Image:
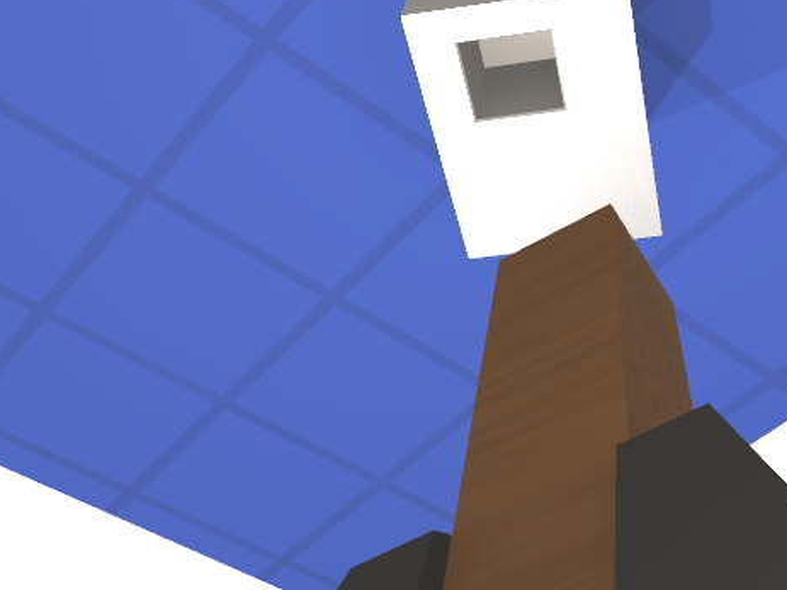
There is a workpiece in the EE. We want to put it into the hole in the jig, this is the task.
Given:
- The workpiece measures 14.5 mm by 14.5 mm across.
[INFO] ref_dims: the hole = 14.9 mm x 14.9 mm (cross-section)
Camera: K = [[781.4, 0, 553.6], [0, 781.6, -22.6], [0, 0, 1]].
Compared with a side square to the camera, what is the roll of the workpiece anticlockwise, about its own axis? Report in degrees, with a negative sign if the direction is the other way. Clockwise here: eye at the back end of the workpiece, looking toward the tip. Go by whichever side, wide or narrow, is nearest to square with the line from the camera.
+29
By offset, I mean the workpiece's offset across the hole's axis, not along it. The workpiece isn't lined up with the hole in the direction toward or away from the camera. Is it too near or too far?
Too far
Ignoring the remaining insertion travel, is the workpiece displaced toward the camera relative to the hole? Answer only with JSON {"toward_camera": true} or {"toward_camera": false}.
{"toward_camera": false}
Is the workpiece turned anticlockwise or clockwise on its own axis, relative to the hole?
anticlockwise
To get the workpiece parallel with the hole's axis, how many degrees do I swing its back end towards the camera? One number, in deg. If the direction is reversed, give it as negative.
-12
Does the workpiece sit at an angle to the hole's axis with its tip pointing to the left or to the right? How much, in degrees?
right, 2 degrees
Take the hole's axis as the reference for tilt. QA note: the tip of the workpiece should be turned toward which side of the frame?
Left
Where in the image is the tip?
(586, 282)
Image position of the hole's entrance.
(512, 77)
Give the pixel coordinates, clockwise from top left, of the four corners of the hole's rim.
(457, 44), (550, 30), (564, 108), (476, 120)
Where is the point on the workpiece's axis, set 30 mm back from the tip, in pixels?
(590, 519)
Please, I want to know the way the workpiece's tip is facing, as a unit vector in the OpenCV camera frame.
[0.03, -0.23, 0.97]
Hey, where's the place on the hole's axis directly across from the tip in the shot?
(493, 275)
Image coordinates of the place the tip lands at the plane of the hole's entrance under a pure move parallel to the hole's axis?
(577, 82)
